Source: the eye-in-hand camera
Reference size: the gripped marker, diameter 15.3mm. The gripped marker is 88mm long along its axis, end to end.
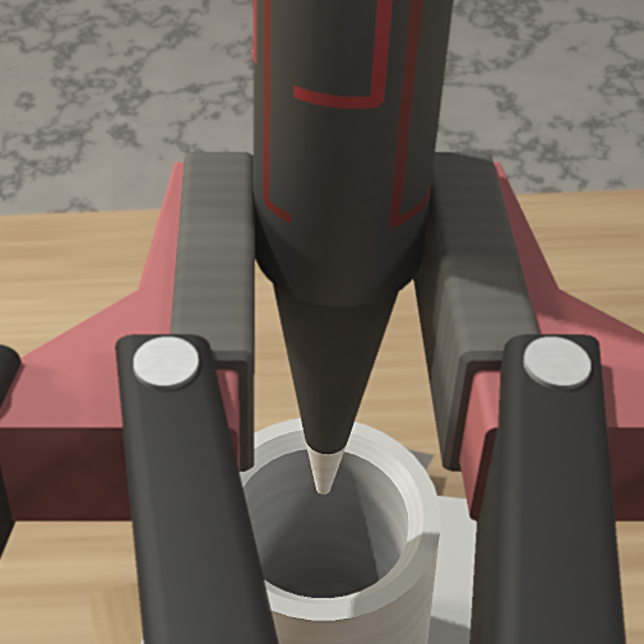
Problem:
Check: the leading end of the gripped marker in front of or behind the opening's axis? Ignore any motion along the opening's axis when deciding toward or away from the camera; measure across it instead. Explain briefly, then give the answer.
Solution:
Lower end at (323, 488), opening at (320, 510)
Gap along the axis ≈ 7.1 mm
Pushed straight in, it lands at (323, 526)
Its miss has a component of 16.3 px toward the viewer
Scale that way ≈ 7.46 px/mm
Offset = 16.3 / 7.46 = 2.2 mm
=> in front
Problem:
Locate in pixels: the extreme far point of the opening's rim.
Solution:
(321, 439)
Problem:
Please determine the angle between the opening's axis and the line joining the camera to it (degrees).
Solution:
35
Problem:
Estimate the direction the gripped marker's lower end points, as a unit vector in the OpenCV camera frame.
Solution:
[0.00, 0.78, 0.62]
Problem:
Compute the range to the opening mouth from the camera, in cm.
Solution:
13.7 cm
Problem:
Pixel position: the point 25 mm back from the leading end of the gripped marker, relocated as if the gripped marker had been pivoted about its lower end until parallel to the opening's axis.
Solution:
(324, 329)
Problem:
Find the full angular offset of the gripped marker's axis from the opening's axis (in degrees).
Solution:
2
